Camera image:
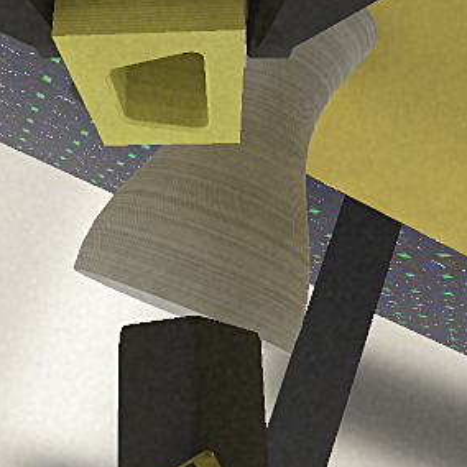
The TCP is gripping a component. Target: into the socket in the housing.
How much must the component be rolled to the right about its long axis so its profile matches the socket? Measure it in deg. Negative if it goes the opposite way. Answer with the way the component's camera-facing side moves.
20
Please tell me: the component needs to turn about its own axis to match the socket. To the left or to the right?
right
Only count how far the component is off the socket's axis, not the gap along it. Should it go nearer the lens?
No
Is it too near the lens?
Yes
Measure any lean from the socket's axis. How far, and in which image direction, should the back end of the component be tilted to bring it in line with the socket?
2° to the left
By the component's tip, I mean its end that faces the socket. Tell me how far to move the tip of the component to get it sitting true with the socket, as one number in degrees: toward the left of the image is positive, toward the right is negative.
-2°
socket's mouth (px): (161, 98)
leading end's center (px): (188, 328)
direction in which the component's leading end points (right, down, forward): [-0.02, -0.95, 0.32]
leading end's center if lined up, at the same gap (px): (156, 330)
